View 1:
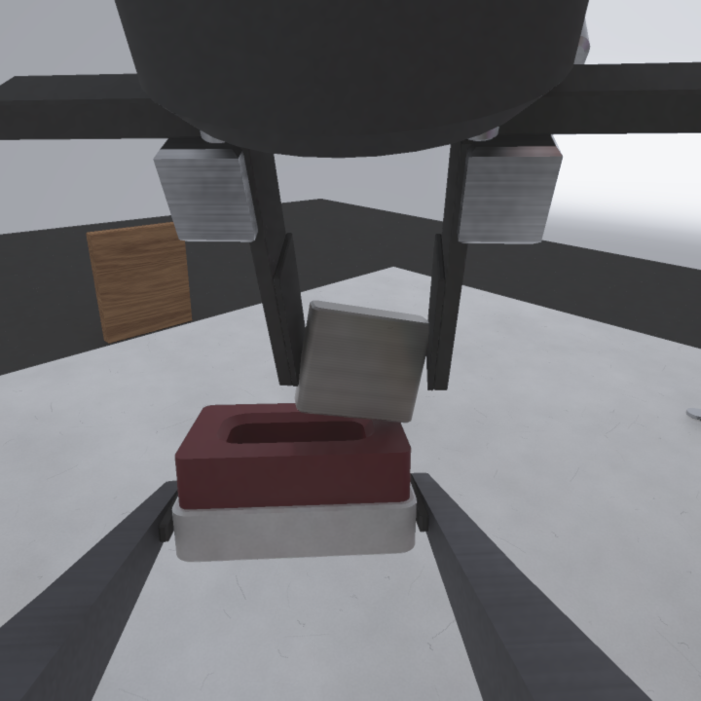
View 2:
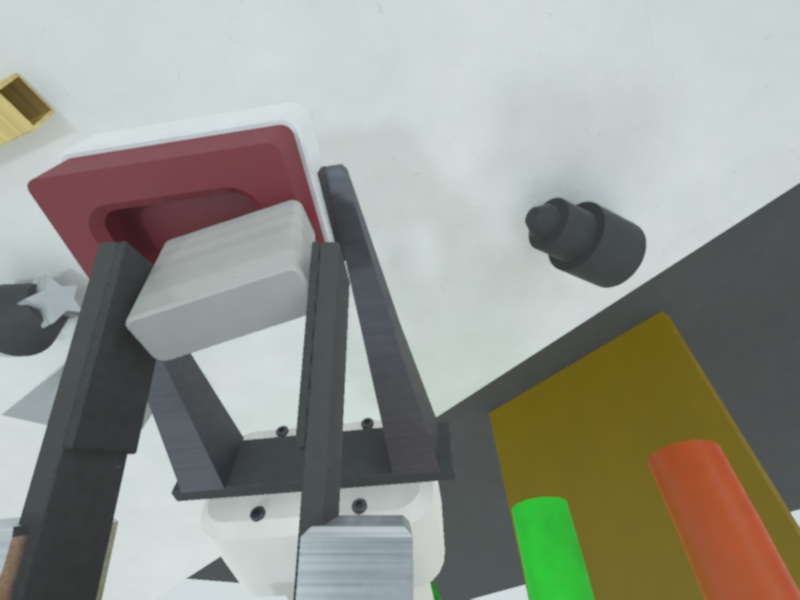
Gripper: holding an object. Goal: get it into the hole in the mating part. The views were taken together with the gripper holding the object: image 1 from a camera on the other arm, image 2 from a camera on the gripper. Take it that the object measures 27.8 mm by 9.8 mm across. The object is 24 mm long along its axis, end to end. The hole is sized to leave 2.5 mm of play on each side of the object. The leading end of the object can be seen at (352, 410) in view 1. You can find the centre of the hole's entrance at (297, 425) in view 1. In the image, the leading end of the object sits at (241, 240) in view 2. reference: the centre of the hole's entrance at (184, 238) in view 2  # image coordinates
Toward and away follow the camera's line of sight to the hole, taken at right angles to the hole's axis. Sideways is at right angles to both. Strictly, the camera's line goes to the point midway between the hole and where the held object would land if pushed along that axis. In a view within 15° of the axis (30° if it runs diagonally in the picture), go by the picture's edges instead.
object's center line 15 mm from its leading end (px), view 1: (363, 351)
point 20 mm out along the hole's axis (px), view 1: (294, 345)
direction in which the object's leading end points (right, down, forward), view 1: [-0.18, 0.95, 0.25]
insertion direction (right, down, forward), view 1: [0.00, 0.97, 0.25]
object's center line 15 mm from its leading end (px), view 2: (232, 282)
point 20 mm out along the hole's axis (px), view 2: (137, 296)
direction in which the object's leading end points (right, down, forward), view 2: [-0.17, -0.59, 0.79]
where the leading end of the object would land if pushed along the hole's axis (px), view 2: (247, 231)
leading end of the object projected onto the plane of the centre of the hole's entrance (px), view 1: (352, 425)
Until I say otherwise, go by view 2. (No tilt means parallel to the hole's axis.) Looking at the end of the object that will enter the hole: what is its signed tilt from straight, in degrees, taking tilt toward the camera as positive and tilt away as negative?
-7°
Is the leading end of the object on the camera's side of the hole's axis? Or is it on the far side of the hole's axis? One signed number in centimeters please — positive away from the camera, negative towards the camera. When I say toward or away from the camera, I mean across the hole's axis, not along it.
-1.0
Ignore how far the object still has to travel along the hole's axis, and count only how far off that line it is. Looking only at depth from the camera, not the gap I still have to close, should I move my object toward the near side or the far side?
Toward the far side.
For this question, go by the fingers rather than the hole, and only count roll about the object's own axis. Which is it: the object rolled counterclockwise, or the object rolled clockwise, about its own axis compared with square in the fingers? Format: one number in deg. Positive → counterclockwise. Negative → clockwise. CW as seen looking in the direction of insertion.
15
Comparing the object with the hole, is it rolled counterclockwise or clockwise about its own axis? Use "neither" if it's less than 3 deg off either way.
counterclockwise
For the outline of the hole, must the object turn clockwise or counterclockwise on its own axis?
clockwise
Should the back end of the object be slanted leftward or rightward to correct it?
It should be slanted leftward.
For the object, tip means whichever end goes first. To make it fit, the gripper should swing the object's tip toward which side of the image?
Right
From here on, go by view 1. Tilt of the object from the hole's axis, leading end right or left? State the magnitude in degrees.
10 deg left
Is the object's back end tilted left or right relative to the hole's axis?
right
